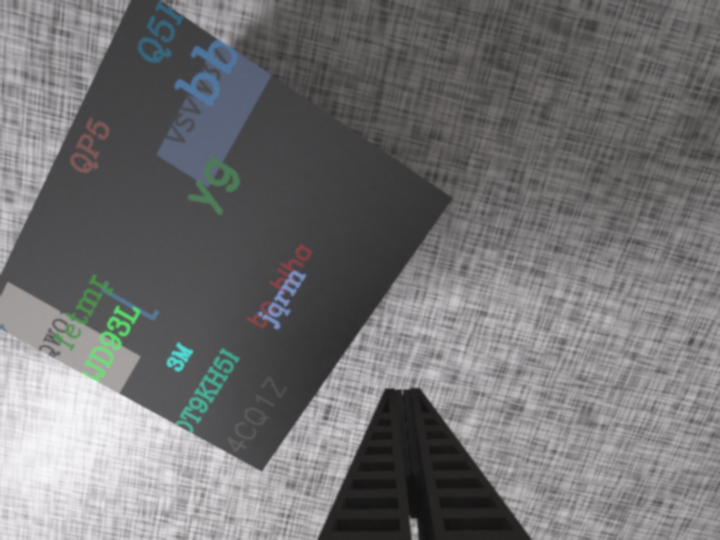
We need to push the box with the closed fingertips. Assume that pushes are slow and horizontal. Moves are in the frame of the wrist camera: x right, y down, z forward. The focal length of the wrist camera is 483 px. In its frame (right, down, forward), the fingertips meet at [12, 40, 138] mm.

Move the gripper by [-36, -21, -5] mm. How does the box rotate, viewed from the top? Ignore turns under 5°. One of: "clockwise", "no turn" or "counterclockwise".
clockwise
